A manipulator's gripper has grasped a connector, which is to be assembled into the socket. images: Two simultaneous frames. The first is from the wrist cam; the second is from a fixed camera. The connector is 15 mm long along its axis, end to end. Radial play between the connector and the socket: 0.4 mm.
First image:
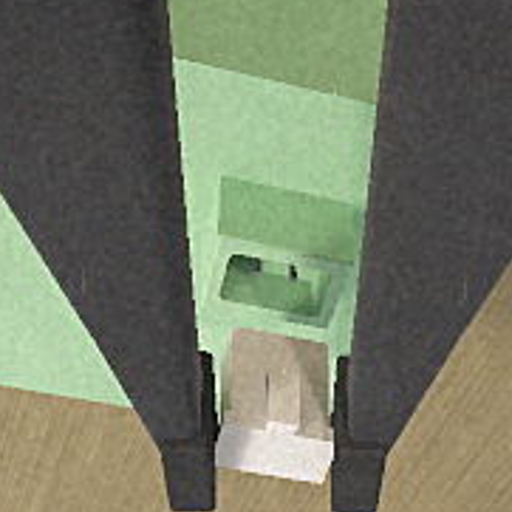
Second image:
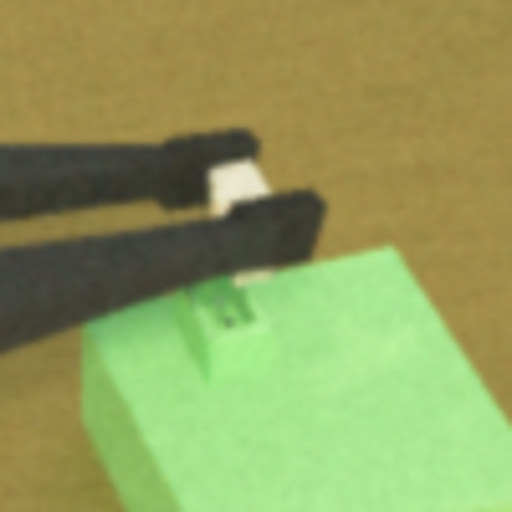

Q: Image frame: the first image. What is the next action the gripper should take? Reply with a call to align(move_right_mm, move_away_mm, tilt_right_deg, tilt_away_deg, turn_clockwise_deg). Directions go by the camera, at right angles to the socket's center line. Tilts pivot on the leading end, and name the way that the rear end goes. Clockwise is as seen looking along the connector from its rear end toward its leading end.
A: align(0.0, -3.0, 0, 0, 0)

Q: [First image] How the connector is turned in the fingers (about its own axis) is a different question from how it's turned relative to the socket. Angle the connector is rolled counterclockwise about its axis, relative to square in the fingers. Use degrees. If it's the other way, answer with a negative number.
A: -13
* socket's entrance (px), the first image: (275, 286)
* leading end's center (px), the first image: (274, 352)
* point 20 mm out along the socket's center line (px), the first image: (274, 416)
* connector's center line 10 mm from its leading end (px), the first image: (274, 418)
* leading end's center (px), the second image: (241, 261)
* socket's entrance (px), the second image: (224, 303)
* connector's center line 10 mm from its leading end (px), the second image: (243, 214)
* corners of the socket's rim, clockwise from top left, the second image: (190, 284), (232, 275), (259, 321), (216, 331)
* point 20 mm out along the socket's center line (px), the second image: (228, 209)
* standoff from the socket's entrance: 7.6 mm
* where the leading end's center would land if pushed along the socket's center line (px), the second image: (240, 296)
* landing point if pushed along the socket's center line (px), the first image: (275, 305)
